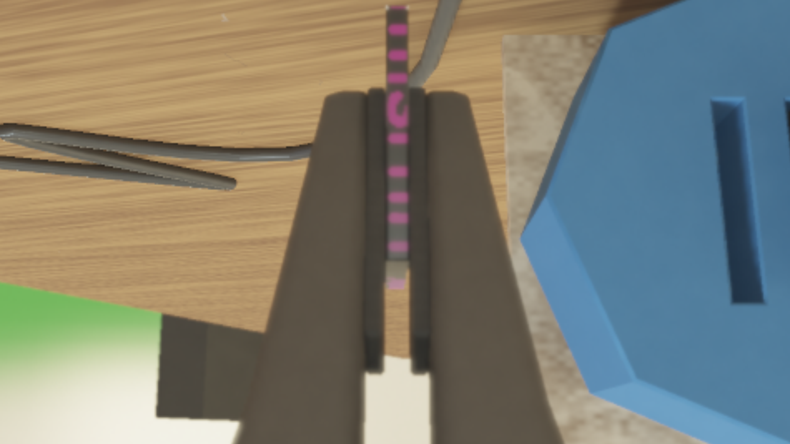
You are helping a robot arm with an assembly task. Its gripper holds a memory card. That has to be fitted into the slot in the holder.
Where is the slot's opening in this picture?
[738, 197]
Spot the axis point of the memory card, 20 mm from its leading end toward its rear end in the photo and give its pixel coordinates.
[396, 154]
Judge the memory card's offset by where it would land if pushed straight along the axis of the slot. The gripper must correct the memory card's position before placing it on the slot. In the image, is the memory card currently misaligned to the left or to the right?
To the left
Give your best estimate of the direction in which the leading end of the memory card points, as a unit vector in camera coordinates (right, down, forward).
[0.01, 0.26, 0.97]
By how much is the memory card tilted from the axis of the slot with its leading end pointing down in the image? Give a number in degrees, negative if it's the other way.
-3
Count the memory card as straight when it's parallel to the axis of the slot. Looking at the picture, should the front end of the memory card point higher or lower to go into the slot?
lower
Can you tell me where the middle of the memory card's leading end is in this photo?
[394, 187]
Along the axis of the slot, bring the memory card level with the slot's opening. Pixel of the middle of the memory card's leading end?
[394, 199]
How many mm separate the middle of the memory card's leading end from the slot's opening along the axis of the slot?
6 mm
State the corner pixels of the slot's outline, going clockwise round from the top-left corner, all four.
[712, 99], [743, 99], [765, 302], [733, 302]
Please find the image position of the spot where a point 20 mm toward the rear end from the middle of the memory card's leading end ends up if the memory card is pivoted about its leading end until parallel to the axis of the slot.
[394, 143]
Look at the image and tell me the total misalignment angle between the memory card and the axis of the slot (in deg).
3
